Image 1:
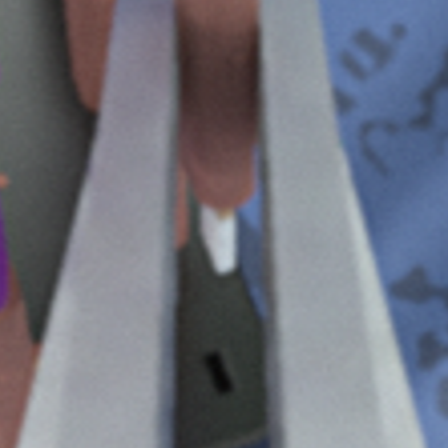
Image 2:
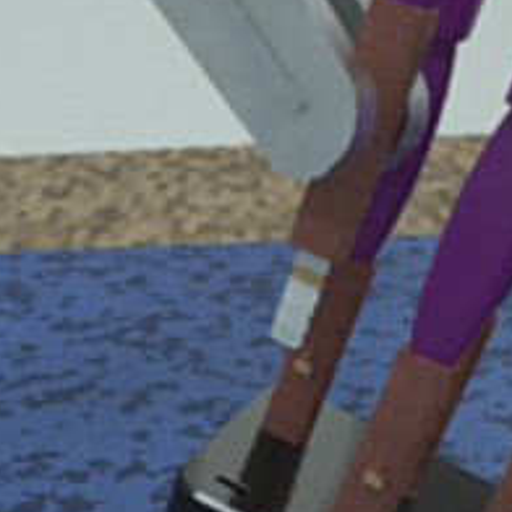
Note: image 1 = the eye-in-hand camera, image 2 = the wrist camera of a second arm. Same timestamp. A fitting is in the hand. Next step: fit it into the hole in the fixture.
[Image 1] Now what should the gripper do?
It's lined up and straight, so guide it straight in.
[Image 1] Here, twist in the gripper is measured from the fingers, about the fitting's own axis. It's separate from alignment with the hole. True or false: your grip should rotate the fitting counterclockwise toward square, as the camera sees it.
False
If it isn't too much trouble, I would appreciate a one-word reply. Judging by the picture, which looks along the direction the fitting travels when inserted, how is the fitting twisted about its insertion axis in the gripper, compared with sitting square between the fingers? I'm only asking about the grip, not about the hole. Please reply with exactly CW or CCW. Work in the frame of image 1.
CCW
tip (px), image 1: (218, 251)
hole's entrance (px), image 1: (219, 371)
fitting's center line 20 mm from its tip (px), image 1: (217, 133)
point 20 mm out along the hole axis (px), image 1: (218, 279)
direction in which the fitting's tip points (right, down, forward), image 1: [-0.02, 0.70, 0.72]
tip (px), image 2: (284, 341)
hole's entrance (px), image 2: (233, 484)
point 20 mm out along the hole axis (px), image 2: (273, 373)
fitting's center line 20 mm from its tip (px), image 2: (332, 209)
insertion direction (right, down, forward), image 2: [-0.24, 0.80, 0.54]
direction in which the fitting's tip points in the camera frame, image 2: [-0.24, 0.80, 0.55]
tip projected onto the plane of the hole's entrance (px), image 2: (233, 484)
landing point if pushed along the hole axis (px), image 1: (219, 371)
